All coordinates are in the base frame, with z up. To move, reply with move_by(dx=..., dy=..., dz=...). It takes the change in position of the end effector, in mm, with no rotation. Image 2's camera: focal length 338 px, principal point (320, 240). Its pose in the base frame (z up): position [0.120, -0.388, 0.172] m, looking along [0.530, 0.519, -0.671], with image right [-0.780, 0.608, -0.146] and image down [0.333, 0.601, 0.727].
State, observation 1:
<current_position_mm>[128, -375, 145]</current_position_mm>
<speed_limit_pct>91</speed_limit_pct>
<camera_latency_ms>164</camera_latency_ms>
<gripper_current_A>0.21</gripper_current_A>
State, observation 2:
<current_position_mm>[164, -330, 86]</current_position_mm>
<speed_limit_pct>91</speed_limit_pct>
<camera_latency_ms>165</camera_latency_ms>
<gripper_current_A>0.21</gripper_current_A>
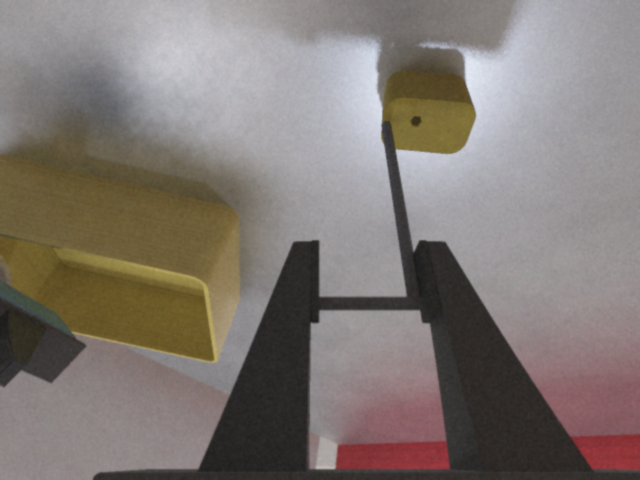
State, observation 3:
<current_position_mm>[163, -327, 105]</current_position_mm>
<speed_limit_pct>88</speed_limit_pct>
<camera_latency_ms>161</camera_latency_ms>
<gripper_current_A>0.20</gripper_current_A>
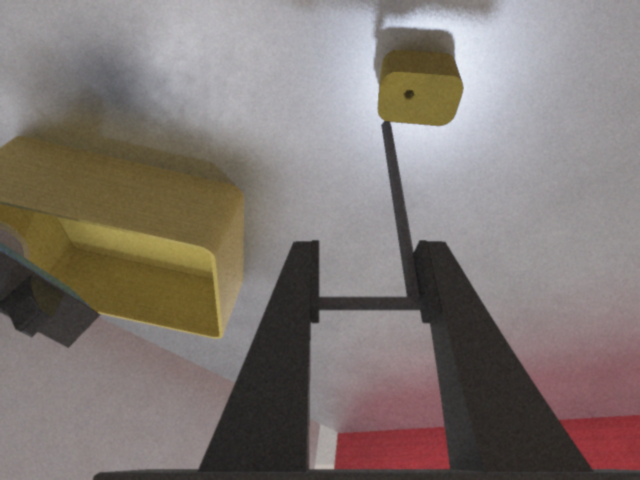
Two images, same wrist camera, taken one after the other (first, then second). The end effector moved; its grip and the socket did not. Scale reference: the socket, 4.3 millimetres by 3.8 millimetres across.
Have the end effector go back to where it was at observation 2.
move_by(dx=1, dy=-3, dz=-19)
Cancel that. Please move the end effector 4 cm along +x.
move_by(dx=40, dy=0, dz=0)
